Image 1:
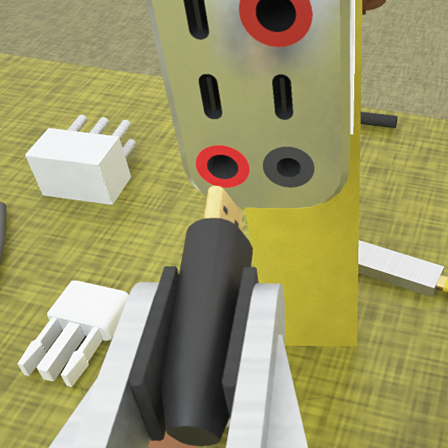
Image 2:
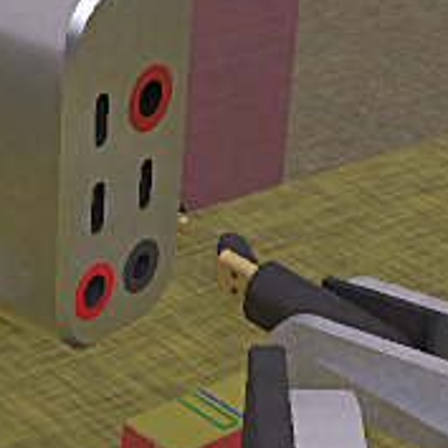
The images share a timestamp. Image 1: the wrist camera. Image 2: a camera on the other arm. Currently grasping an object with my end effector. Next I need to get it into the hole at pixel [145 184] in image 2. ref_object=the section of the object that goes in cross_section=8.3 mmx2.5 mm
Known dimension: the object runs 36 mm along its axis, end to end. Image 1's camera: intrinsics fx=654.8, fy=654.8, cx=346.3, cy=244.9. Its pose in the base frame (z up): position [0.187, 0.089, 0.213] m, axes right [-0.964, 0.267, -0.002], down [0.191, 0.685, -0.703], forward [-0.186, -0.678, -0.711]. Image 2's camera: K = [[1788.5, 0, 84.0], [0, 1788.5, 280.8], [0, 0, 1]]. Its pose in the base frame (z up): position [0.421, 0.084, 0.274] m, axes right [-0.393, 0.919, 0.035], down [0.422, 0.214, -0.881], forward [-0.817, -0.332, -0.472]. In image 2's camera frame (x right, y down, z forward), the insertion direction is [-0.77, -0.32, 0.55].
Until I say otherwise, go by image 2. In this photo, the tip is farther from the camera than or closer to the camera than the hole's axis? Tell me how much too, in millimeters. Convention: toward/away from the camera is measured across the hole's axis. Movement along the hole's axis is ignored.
Closer, 3.6 mm
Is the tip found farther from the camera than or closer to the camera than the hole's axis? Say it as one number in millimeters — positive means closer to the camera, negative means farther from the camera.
3.6
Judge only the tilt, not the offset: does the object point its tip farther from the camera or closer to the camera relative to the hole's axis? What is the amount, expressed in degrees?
Closer, 6°
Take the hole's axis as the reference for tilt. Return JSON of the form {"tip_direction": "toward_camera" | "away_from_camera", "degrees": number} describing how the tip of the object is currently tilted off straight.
{"tip_direction": "toward_camera", "degrees": 6}
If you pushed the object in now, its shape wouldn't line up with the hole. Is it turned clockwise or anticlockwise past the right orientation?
It's turned anticlockwise past it.
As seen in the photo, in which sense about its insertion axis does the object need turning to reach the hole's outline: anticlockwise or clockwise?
clockwise
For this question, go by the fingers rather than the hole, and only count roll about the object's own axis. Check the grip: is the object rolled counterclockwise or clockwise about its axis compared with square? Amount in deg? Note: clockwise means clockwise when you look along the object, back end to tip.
Counterclockwise, 18°
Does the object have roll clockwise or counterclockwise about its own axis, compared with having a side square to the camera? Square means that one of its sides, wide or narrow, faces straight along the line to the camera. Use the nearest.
Clockwise
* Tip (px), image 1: (225, 201)
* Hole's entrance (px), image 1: (282, 97)
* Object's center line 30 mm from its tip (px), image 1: (200, 386)
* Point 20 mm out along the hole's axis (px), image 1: (271, 172)
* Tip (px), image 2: (221, 268)
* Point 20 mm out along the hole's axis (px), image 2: (246, 221)
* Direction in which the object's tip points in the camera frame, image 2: [-0.76, -0.46, 0.45]
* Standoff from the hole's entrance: 21.0 mm
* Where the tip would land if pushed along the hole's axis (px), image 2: (116, 226)
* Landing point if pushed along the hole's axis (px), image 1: (243, 122)
